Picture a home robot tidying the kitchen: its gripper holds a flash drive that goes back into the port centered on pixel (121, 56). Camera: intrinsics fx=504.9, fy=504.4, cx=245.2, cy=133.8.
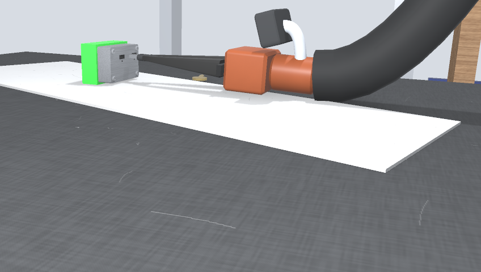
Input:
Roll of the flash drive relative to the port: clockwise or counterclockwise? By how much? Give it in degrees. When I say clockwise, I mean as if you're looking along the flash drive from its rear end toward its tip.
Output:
Can't tell exactly from this view: somewhere between 8° clockwise and 40° counterclockwise. I'd look again from closer, or from another side.
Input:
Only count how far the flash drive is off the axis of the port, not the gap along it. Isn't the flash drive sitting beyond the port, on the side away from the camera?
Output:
Yes
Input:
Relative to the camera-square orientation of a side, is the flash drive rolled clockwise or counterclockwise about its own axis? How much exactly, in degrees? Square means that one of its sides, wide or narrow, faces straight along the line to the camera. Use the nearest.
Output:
Hard to tell from this view: probably between 18° clockwise and 30° counterclockwise. I'd look again from closer, or from another side.
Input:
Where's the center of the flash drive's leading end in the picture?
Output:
(131, 56)
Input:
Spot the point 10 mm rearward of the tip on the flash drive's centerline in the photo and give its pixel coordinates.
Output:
(138, 56)
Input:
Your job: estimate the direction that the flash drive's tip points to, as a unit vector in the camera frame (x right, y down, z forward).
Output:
[-0.95, -0.14, 0.27]
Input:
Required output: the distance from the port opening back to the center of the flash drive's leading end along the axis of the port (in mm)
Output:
5
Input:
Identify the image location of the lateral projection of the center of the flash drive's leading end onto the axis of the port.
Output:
(125, 57)
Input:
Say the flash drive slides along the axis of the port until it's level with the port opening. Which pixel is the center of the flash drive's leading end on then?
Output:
(128, 55)
